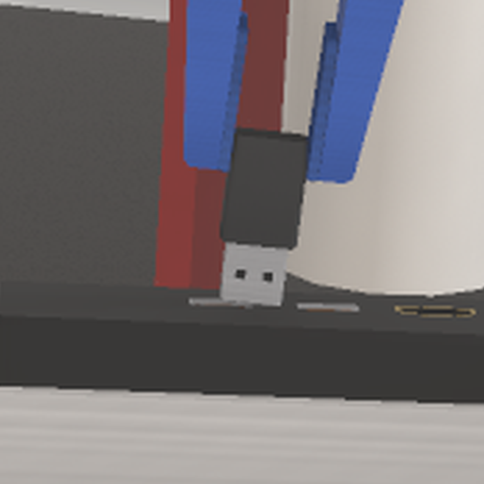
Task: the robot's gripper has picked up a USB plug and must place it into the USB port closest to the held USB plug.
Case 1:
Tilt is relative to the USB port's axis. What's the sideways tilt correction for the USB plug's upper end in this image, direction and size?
Left, 4°
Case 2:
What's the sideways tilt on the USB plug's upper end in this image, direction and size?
Right, 4°
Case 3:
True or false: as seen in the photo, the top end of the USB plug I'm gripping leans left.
False
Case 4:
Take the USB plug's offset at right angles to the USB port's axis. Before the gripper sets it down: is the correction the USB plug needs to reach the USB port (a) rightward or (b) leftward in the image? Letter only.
b
